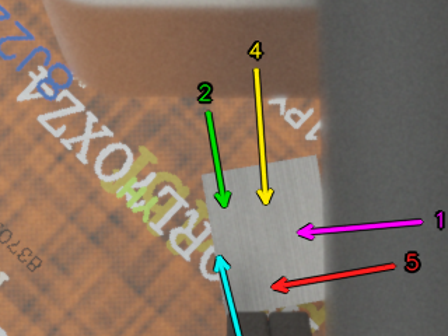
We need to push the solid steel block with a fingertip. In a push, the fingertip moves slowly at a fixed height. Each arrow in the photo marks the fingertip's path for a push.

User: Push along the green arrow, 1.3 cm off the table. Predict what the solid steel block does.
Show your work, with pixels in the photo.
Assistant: The push goes from (208, 112) to (224, 205).
In the photo, it goes mostly down.
The center of mass is at (268, 234).
The push's line passes left of the center of mass.
Pushing down, left of the center of mass, turns it counterclockwise.
Answer: It slides, and turns counterclockwise by about 20° (seen from above).
